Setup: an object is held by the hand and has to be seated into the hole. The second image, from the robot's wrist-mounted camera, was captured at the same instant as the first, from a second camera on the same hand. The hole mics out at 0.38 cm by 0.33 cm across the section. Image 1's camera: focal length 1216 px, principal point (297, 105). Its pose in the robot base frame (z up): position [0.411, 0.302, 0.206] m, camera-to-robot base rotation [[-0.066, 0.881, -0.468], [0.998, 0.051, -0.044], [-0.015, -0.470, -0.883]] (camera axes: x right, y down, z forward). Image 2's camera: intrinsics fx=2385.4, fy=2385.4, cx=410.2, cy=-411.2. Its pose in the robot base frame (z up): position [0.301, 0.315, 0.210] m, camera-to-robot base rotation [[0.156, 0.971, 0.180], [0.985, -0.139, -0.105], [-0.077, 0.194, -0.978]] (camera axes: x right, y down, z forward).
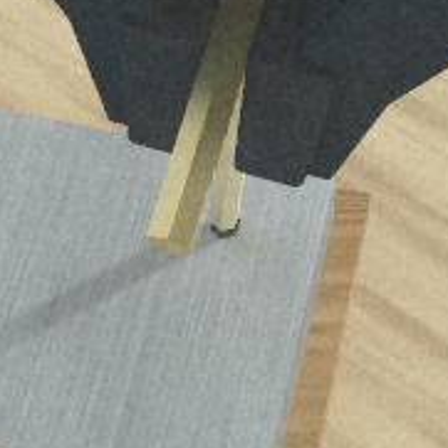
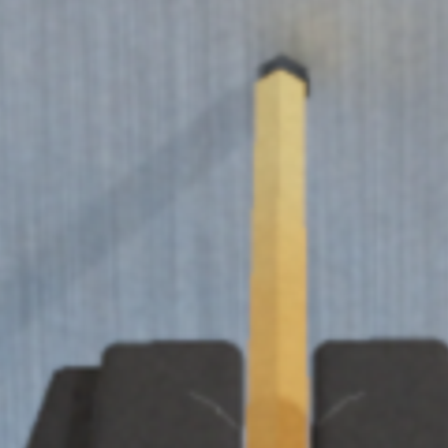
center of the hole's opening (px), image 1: (224, 224)
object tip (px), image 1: (224, 218)
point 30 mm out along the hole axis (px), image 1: (204, 107)
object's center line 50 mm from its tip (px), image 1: (248, 35)
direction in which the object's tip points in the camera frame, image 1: [-0.09, 0.38, 0.92]
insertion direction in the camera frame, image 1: [0.01, 0.47, 0.88]
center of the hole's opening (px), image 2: (282, 82)
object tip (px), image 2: (279, 93)
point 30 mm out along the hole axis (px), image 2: (204, 319)
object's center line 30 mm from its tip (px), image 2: (277, 374)
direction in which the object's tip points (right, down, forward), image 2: [-0.05, -0.26, 0.96]
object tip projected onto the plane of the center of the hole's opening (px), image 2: (283, 81)
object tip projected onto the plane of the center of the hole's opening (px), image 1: (225, 224)

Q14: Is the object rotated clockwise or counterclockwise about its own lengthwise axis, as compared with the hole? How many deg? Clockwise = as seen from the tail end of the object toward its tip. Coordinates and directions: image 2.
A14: clockwise, 2 degrees

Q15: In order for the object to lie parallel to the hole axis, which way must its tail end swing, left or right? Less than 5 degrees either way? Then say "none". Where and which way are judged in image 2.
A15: left

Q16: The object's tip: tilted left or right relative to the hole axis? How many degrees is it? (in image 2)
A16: left, 8 degrees

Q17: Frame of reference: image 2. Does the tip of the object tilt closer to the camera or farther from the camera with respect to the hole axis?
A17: closer

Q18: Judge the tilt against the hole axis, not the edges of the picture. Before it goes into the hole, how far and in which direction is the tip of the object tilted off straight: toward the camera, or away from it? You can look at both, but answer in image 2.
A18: 2° toward the camera

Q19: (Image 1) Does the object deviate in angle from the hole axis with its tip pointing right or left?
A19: left

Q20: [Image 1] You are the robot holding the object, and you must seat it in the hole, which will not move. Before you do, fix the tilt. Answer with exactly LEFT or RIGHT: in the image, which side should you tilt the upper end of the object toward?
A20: LEFT
